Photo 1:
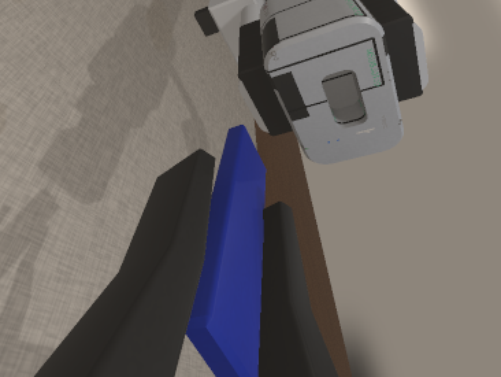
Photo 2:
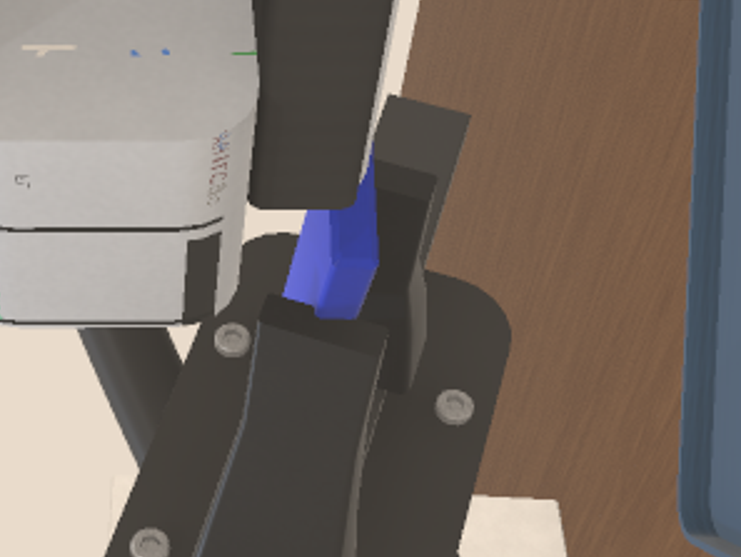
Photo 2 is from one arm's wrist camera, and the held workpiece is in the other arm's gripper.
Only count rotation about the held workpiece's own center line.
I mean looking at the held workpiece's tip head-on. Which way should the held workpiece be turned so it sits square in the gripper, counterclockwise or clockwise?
Clockwise
